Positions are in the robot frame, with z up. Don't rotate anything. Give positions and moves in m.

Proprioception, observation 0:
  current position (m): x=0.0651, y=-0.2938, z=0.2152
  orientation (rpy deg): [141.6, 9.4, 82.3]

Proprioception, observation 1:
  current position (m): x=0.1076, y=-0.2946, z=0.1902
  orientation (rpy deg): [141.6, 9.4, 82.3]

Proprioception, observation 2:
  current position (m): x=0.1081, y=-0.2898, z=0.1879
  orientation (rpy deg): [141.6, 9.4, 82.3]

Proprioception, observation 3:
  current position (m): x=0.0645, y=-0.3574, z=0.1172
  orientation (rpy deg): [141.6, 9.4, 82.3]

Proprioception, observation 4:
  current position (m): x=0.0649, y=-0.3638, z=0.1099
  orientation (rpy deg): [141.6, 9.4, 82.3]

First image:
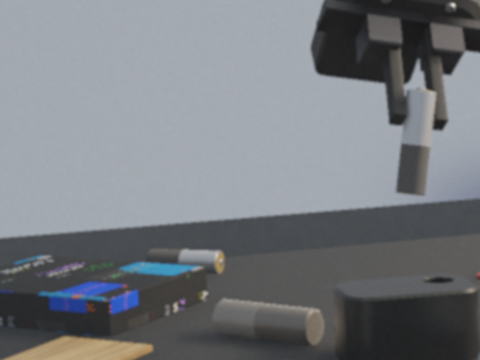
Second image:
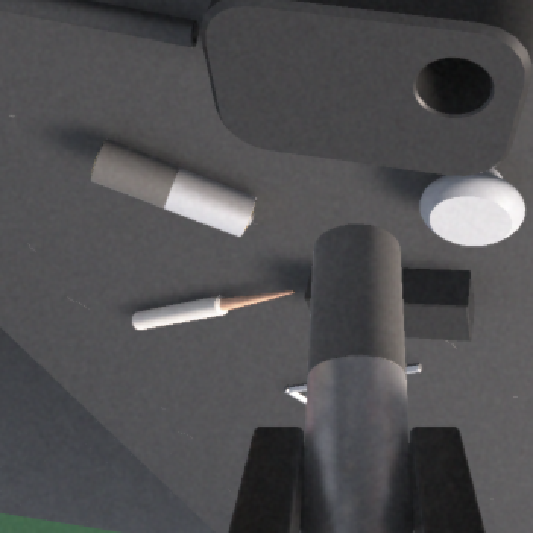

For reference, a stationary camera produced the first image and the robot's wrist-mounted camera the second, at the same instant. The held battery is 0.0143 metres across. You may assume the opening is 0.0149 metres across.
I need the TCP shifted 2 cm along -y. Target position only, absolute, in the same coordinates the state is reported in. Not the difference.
x=0.0649, y=-0.3838, z=0.1099
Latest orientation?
[141.6, 9.4, 82.3]
